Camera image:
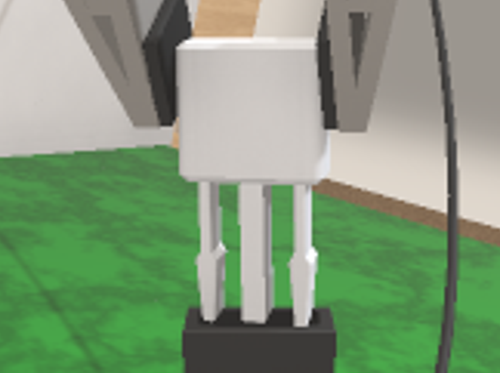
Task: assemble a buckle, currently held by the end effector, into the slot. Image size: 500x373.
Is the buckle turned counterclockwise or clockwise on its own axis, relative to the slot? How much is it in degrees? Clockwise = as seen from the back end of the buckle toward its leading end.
12° clockwise
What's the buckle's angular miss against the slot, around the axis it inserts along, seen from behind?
12 degrees clockwise
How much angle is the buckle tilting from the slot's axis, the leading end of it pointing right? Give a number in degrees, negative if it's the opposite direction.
1
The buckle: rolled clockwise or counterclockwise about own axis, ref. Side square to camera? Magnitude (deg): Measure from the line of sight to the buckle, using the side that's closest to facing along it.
12° clockwise
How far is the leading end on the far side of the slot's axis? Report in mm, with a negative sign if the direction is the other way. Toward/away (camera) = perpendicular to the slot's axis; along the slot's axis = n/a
-0.4
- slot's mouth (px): (259, 318)
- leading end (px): (258, 316)
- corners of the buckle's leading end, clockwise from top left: (212, 306), (312, 312), (306, 327), (202, 320)
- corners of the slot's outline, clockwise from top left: (199, 309), (318, 309), (321, 325), (196, 325)
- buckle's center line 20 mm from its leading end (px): (255, 193)
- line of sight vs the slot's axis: 70°
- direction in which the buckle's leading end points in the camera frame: [0.02, 0.99, 0.10]
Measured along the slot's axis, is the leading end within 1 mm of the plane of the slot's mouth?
yes
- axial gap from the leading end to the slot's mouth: 0.4 mm
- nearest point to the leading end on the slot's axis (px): (259, 315)
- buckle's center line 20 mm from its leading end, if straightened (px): (258, 192)
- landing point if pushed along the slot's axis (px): (258, 318)
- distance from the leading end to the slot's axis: 0.4 mm
